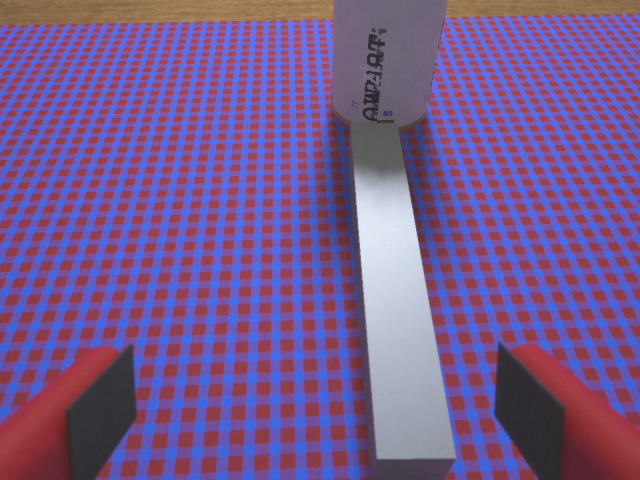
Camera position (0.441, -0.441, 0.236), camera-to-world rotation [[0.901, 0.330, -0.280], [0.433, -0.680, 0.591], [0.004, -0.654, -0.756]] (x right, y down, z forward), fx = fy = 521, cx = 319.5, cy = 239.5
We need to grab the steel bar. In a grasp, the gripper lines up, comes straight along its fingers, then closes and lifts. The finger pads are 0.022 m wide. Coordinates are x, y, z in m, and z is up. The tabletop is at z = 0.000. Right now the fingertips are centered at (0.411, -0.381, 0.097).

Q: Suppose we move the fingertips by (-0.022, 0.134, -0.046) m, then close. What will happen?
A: The fingers miss it, and close on air.

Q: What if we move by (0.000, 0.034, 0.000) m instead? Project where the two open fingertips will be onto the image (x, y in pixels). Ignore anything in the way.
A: (201, 293) and (519, 292)

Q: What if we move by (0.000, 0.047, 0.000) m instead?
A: (224, 264) and (527, 263)

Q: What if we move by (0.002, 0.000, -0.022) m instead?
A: (159, 415) and (484, 413)

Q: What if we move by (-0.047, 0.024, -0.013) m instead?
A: (82, 285) and (371, 284)

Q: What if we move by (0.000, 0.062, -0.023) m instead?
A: (253, 272) and (517, 271)

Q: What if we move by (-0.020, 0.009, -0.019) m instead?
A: (118, 359) and (426, 358)
